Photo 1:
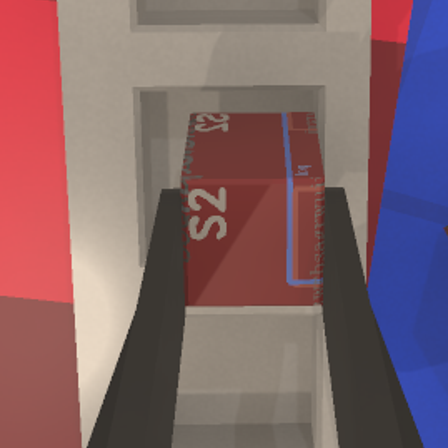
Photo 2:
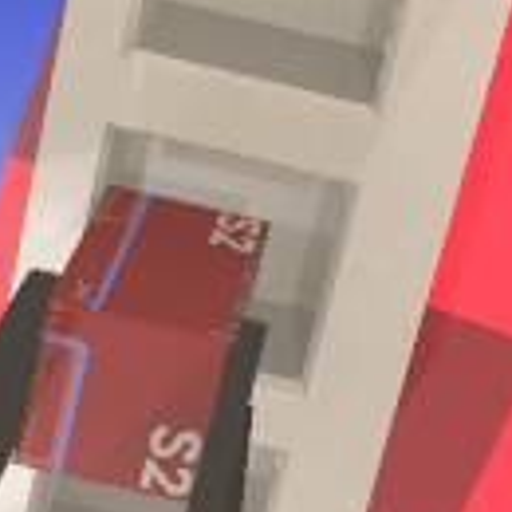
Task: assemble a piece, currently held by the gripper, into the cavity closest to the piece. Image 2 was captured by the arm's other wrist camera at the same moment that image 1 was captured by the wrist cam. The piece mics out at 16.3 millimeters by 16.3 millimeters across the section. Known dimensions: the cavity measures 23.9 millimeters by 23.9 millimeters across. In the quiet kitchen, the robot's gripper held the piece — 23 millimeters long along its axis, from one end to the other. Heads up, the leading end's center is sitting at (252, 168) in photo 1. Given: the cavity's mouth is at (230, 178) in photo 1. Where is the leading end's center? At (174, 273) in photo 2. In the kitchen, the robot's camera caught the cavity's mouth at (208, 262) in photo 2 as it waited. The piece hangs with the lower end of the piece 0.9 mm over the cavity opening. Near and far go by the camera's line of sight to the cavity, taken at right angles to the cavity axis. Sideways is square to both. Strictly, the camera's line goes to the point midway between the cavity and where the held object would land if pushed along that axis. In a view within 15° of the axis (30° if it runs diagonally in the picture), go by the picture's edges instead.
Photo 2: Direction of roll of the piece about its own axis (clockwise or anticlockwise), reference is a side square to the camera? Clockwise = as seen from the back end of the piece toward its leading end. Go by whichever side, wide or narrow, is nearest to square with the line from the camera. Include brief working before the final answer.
Across its leading end, its midline runs from (99, 256) to (248, 291)
Square to the camera, that would run from (101, 247) to (246, 300)
So it's rolled about 7° anticlockwise
Final answer: anticlockwise
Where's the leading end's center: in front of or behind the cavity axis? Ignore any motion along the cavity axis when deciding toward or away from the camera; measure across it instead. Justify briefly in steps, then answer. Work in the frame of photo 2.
Photo 2: leading end at (174, 273), cavity at (208, 262)
Photo 1: leading end at (252, 168), cavity at (230, 178)
Let g be the gap along the axis, d the offset away from photo 2's camera, and s the offset to the right in photo 2
s ≈ -2.9 mm
In photo 2 it looks 2.0 mm out along the axis: 0.57 g + 0.82 d + 0.01 s = 2.0
In photo 1 it looks -1.4 mm out along the axis: 0.31 g - 0.95 d - 0.03 s = -1.4
Solving: g = 0.9 mm, d = 1.9 mm
Final answer: behind
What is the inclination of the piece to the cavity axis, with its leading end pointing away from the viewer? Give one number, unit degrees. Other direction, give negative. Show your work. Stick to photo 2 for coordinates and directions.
If it were straight, the piece would be seen about 36° from end-on
It's seen about 30° from end-on
Its back end leans 36 - 30 = 6° toward the viewer, so its leading end points away from the viewer
Final answer: 6
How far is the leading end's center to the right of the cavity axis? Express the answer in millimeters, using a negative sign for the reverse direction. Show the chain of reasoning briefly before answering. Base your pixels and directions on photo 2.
Leading end at (174, 273), cavity at (208, 262)
Gap along the axis ≈ 0.9 mm
Pushed straight in, it lands at (176, 269)
Its miss has a component of 28.7 px to the left
Scale that way ≈ 10.02 px/mm
Offset = 28.7 / 10.02 = 2.9 mm
Final answer: -2.9
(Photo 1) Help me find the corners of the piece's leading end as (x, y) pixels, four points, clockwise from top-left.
(194, 115), (310, 114), (309, 219), (197, 220)
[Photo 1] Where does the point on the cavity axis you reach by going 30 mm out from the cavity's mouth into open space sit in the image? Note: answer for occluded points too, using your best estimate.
(225, 262)
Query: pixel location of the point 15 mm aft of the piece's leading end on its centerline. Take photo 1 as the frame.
(253, 216)
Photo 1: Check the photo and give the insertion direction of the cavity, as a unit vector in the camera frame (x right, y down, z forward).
[-0.02, -0.26, 0.96]
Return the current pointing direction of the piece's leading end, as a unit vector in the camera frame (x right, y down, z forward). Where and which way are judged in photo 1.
[-0.02, -0.35, 0.94]
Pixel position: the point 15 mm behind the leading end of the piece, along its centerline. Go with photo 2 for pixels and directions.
(141, 356)
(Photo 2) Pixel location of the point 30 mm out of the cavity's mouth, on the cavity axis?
(138, 470)
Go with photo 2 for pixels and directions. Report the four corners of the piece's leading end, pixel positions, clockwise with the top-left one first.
(114, 187), (265, 223), (232, 358), (83, 323)
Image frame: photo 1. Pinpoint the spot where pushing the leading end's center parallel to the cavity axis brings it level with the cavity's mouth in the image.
(252, 166)
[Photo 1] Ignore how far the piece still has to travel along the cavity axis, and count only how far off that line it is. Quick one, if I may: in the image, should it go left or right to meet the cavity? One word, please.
left
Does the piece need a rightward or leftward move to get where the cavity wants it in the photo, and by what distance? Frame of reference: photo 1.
Leftward, 3.0 mm
